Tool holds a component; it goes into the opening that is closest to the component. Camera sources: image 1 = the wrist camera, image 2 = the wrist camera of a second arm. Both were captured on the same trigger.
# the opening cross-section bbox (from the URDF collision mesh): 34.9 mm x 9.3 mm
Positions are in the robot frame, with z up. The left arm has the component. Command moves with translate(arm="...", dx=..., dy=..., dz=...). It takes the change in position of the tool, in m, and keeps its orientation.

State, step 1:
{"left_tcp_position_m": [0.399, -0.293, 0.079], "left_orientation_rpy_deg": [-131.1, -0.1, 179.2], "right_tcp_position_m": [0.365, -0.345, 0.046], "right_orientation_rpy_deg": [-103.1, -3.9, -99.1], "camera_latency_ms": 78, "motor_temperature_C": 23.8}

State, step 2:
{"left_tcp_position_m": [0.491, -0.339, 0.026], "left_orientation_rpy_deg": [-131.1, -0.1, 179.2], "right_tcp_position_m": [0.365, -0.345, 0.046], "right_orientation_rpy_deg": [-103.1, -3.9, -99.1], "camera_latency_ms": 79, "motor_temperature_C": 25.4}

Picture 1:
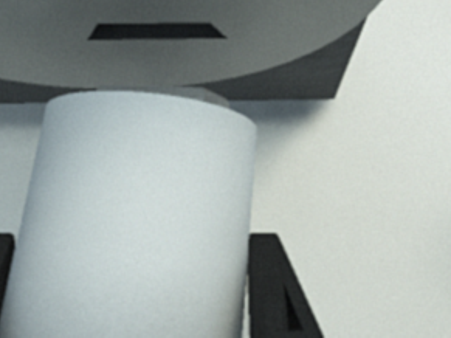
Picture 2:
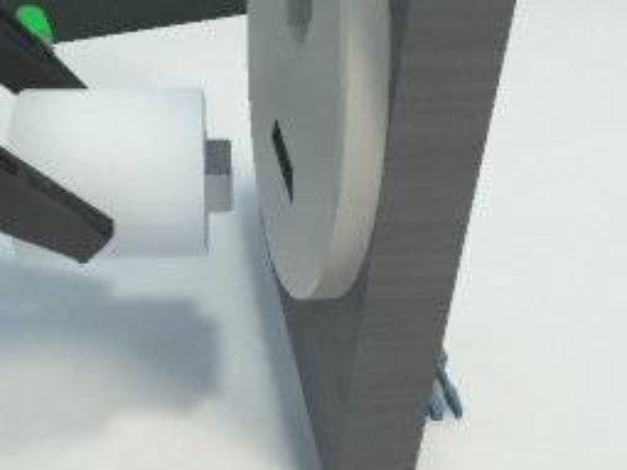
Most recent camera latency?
79 ms

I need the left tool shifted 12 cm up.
translate(arm="left", dx=0.000, dy=0.000, dz=0.120)

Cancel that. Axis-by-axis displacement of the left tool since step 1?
[0.092, -0.046, -0.053]
